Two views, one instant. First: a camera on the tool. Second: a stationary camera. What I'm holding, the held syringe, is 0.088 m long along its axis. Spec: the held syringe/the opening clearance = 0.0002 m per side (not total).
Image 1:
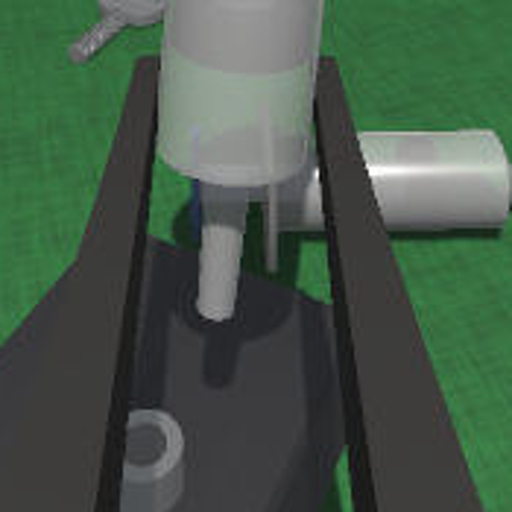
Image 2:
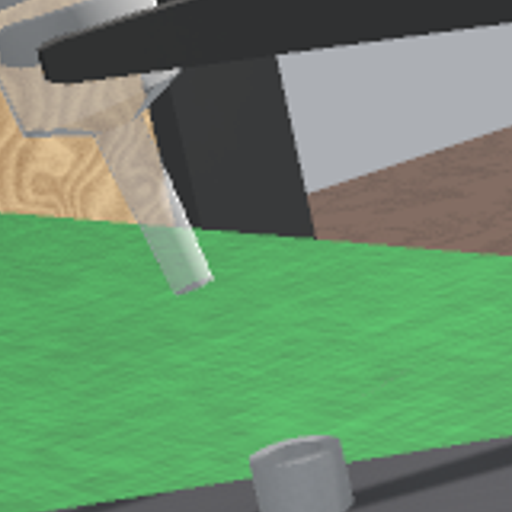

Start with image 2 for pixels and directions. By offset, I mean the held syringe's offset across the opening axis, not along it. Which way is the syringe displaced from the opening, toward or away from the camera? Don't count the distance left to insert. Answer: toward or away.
away

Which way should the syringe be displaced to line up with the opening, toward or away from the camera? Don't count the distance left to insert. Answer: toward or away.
toward

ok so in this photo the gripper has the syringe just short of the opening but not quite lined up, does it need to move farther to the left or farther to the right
farther to the right

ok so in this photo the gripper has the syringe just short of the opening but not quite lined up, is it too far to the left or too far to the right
too far to the left

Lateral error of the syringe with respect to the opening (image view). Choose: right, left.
Left

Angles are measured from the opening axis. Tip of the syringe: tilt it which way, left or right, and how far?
12.3° to the left
